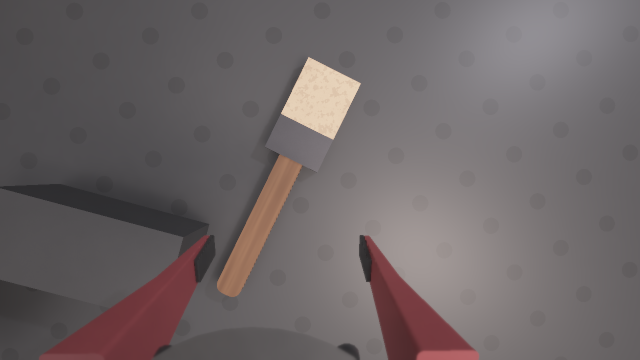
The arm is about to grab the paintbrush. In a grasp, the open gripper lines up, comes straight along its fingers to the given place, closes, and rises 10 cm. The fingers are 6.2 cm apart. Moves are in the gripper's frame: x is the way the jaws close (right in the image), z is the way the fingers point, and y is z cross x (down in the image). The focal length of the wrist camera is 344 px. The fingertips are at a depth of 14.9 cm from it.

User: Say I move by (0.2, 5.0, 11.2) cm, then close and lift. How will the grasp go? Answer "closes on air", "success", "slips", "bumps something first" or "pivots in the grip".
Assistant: bumps something first
